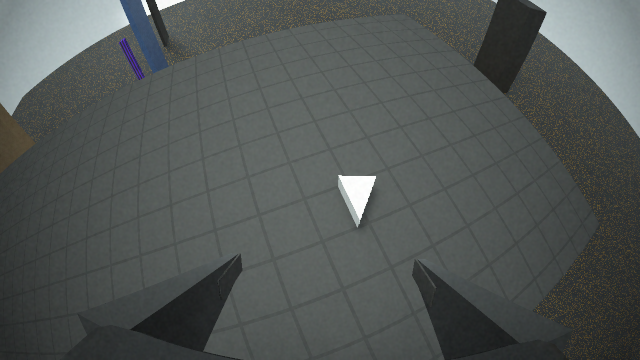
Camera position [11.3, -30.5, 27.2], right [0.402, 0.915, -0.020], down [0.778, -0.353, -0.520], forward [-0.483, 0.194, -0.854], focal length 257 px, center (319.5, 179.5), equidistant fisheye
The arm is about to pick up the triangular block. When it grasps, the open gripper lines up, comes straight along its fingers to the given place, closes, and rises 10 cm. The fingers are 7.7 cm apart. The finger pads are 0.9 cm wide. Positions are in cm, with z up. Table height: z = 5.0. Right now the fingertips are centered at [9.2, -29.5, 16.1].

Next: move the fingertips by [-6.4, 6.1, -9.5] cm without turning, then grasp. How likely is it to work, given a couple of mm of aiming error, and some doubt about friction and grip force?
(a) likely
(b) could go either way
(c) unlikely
b

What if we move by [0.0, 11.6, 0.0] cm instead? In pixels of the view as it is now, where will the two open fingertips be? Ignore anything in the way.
[447, 172] and [540, 176]

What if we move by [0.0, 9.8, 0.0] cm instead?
[424, 184] and [529, 186]
